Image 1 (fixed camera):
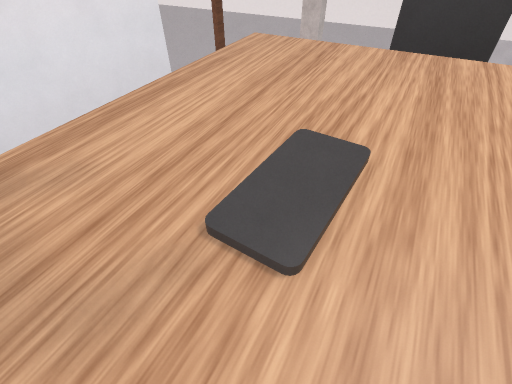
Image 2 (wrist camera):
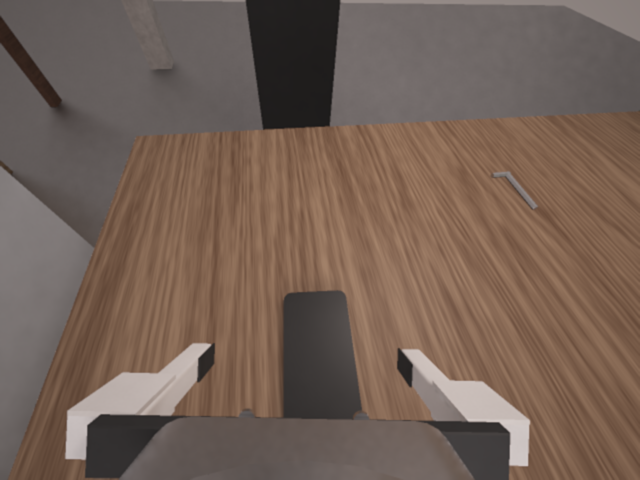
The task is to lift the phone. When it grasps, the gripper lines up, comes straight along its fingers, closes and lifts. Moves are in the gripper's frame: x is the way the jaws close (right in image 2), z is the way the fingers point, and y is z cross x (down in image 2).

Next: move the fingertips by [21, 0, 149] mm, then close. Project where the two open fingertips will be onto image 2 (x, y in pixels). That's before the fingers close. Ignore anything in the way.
[282, 298] and [373, 301]

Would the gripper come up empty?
Yes

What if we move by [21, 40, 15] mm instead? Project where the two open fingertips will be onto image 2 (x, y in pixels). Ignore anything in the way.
[255, 410] and [420, 414]

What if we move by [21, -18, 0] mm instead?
[254, 322] and [435, 327]
